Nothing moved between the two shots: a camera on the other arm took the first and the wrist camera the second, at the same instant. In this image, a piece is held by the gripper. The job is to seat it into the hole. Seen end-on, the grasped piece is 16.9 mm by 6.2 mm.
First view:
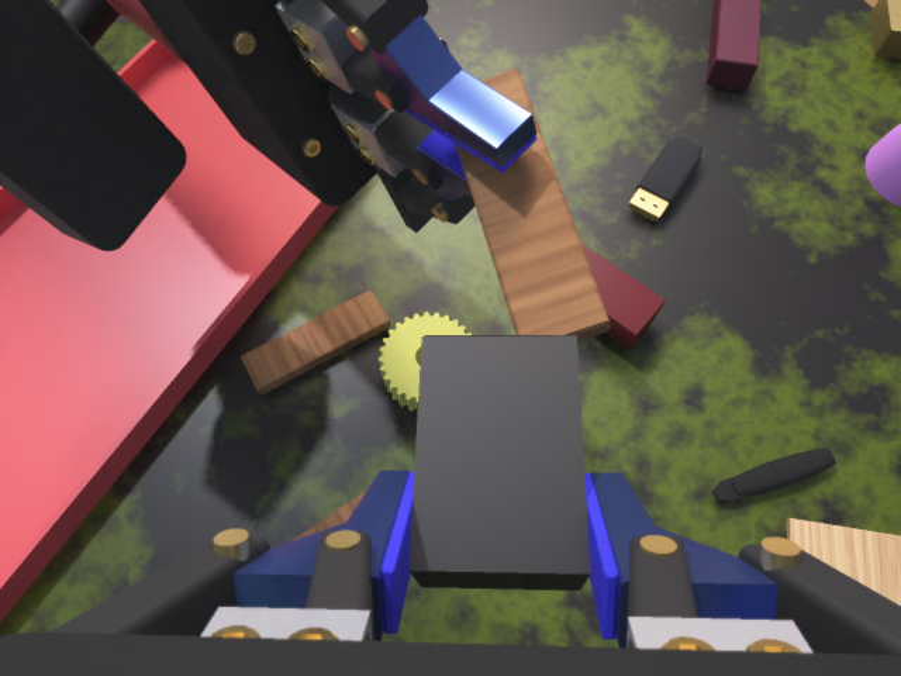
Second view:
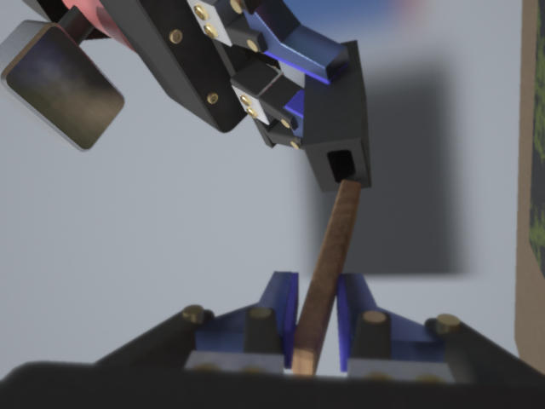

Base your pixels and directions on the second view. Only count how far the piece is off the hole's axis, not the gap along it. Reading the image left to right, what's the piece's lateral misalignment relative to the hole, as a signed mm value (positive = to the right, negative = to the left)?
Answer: +2.0 mm
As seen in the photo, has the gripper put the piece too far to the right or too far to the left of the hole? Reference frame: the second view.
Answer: It has put it too far to the right.
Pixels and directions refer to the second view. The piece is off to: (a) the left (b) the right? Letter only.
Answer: b
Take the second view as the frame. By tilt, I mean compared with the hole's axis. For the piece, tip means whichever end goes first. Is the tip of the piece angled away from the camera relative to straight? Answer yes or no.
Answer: yes
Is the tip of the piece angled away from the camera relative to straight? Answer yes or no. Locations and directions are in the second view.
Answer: yes
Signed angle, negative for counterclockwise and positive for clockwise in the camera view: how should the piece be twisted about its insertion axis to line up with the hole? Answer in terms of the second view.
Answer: -12°
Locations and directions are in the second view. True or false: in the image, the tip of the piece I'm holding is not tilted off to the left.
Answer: True
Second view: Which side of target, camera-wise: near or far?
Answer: Far.
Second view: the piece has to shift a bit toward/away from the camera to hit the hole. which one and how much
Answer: toward, 13.2 mm
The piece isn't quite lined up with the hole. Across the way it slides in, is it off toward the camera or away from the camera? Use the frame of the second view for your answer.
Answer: away
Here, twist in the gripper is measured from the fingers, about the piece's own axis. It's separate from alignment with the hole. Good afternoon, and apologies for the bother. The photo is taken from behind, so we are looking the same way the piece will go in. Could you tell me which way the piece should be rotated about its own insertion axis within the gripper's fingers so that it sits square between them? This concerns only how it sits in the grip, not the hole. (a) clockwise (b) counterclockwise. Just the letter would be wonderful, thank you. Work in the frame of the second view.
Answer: b
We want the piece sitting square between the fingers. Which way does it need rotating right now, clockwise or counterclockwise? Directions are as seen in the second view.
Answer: It needs rotating counterclockwise, by 2°.
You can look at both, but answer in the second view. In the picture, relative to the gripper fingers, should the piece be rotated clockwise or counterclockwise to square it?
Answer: It should be rotated counterclockwise.
